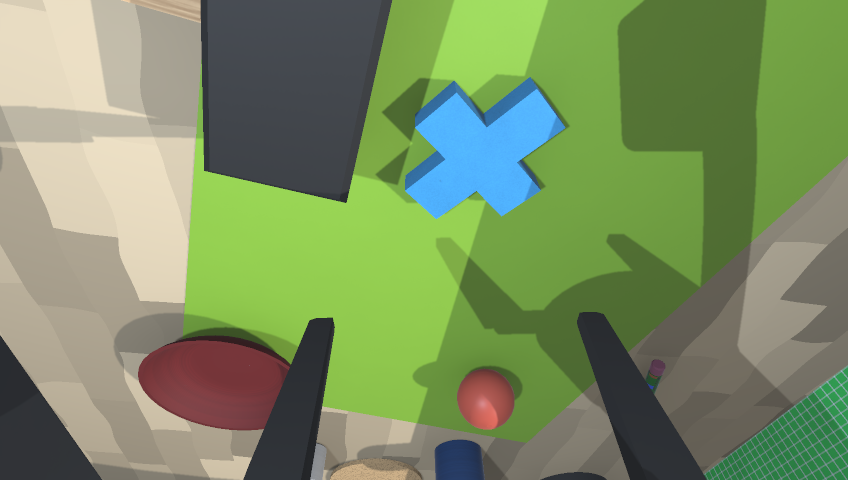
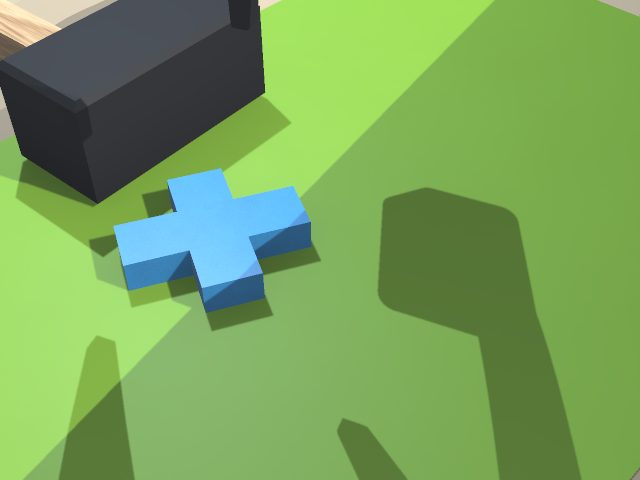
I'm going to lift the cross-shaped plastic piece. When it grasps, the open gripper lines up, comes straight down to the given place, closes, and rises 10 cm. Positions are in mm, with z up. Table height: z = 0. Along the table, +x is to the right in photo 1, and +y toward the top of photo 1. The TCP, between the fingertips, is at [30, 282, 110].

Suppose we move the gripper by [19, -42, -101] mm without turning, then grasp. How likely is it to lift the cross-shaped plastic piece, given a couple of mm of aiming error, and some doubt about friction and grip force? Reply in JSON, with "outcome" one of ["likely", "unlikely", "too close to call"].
{"outcome": "unlikely"}
